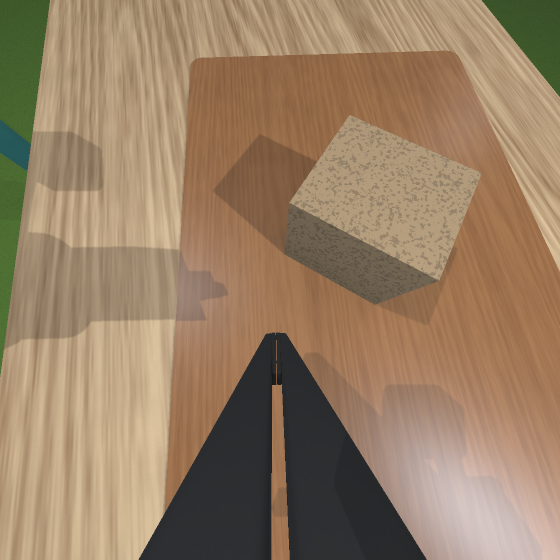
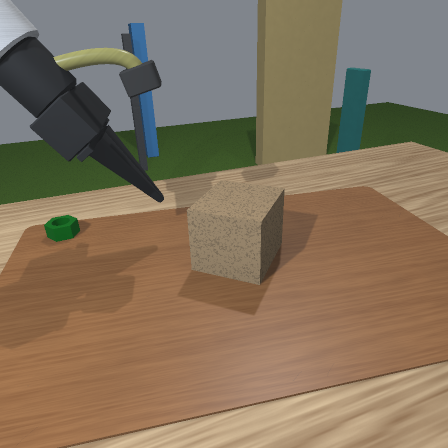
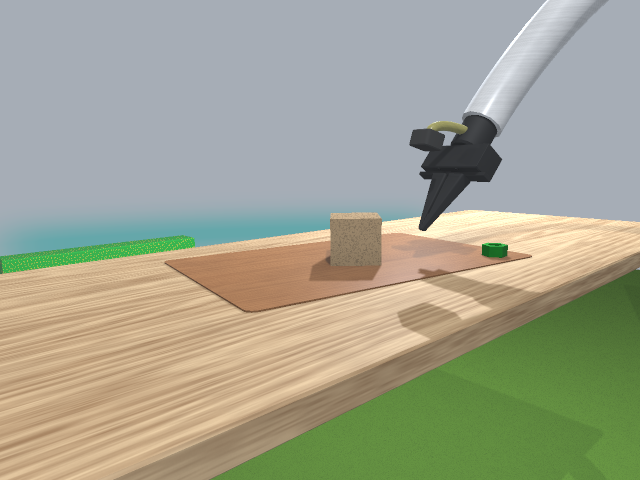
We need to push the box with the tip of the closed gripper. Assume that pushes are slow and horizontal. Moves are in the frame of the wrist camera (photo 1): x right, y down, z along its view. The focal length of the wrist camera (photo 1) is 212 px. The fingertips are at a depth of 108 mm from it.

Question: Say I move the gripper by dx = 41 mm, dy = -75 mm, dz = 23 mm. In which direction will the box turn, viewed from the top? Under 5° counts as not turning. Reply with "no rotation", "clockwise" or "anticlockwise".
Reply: clockwise

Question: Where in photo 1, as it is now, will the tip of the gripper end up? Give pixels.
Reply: (342, 206)

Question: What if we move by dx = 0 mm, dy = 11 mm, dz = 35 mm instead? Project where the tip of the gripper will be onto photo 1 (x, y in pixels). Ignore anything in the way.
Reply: (276, 340)
